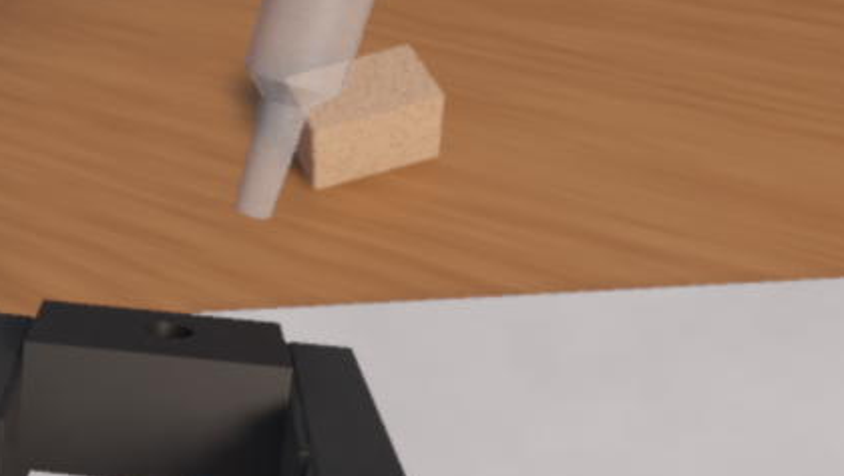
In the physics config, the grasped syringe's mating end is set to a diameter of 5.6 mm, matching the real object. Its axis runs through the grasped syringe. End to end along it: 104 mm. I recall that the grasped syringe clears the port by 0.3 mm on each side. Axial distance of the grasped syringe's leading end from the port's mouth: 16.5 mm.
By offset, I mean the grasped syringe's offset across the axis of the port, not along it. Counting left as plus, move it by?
9 mm
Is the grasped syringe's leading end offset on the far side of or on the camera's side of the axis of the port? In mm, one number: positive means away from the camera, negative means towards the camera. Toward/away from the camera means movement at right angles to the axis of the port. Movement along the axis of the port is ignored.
-1
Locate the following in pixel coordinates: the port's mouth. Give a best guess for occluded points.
(169, 330)
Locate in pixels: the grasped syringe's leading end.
(251, 210)
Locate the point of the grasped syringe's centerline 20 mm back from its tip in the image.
(300, 51)
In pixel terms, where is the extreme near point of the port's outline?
(167, 338)
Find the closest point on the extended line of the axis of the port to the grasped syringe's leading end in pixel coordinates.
(180, 202)
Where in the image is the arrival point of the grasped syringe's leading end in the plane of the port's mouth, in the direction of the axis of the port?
(238, 340)
